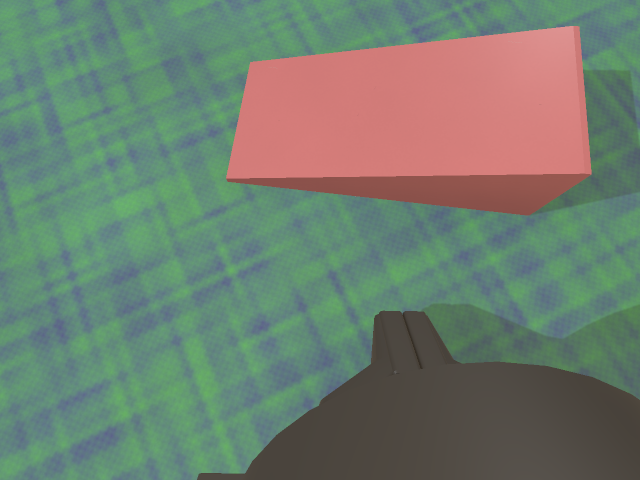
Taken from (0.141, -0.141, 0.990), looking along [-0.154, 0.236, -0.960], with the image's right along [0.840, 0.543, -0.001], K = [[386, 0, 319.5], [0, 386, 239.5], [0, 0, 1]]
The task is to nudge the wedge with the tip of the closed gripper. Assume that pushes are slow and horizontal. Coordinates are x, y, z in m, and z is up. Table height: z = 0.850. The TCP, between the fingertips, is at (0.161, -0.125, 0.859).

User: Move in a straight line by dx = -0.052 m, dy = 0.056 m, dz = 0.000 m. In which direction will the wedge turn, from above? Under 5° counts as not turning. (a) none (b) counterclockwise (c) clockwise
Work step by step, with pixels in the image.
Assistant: The push goes from (398, 344) to (353, 141).
In the image, it goes mostly up.
The center of mass is at (430, 124). Projected to the push's height, it's at (428, 129).
The push's line passes left of the center of mass.
Pushing up, left of the center of mass, turns it clockwise.
Answer: c

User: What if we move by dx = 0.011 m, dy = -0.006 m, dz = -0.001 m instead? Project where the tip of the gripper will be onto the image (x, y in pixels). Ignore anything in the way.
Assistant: (417, 380)
